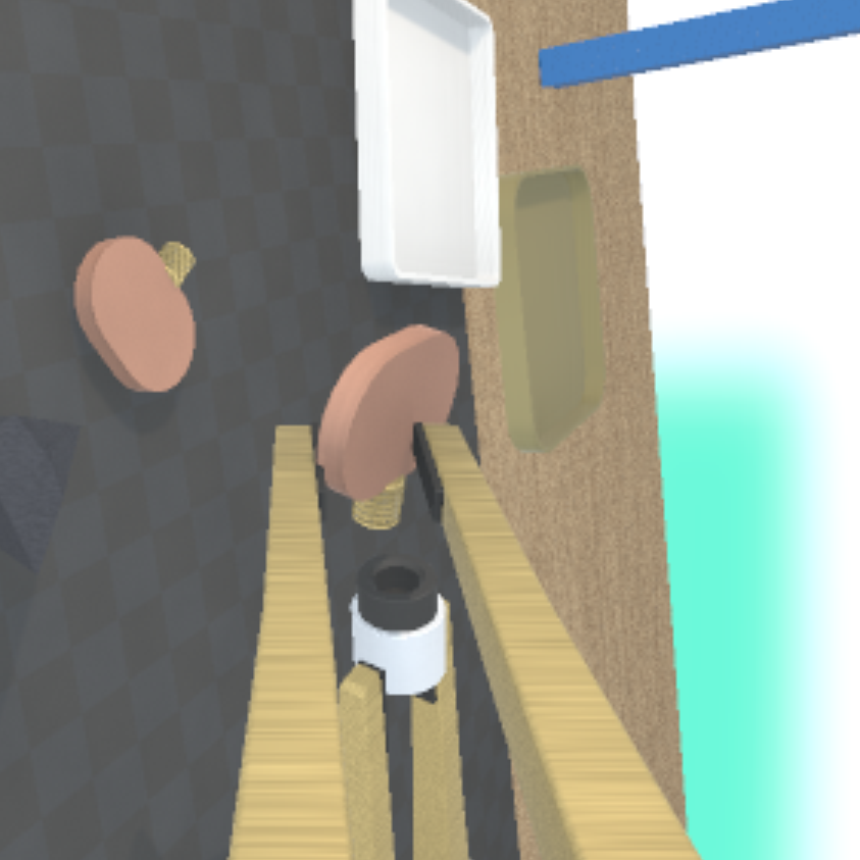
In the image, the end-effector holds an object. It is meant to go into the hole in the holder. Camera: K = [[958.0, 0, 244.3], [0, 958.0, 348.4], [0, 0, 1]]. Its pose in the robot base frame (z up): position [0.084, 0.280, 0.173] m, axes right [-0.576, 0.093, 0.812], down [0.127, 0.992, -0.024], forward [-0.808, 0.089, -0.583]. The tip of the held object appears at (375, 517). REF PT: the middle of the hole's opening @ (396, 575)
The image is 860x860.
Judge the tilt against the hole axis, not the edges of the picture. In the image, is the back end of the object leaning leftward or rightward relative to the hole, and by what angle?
Rightward, 10°
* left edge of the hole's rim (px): (372, 576)
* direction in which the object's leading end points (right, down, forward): [-0.09, 0.92, 0.38]
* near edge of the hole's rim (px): (397, 590)
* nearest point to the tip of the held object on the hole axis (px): (393, 503)

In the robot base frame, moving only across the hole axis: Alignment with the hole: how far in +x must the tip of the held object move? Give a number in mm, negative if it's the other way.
-6.1

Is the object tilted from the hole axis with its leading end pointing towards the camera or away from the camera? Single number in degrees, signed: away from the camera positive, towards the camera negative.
-2

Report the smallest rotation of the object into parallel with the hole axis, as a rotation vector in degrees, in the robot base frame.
[8, 3, 6]

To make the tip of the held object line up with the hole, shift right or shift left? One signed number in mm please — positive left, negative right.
-3.9

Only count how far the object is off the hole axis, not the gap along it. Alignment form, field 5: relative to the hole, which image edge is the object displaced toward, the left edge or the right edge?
Left edge
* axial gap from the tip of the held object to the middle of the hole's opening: 18.4 mm

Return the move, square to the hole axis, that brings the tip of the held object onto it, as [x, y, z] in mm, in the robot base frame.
[-6.1, -1.4, 1.3]

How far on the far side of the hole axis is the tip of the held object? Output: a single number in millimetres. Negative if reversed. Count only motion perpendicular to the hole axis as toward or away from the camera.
-5.0

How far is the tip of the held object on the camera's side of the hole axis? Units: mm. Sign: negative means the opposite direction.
5.0
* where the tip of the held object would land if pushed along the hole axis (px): (378, 590)
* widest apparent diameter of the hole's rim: 47 px
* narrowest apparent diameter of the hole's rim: 29 px
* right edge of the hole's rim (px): (420, 575)
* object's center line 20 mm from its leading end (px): (389, 430)
